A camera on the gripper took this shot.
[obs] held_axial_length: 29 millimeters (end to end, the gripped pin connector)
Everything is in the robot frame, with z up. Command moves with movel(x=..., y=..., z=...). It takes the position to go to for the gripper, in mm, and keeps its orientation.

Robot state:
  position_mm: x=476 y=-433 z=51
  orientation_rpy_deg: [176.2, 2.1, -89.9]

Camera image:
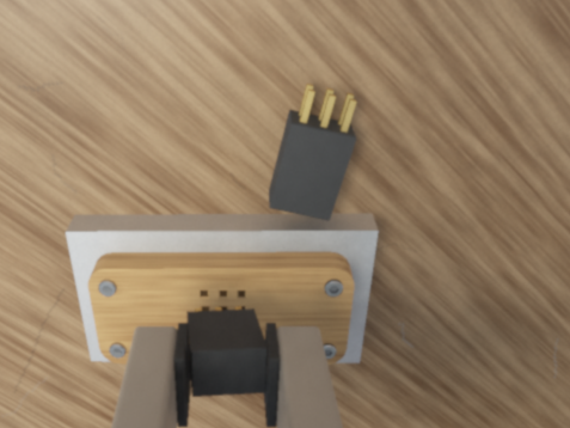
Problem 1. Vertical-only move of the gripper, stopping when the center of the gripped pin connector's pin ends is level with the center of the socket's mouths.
movel(x=476, y=-433, z=39)
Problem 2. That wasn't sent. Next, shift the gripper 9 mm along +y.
movel(x=476, y=-424, z=51)
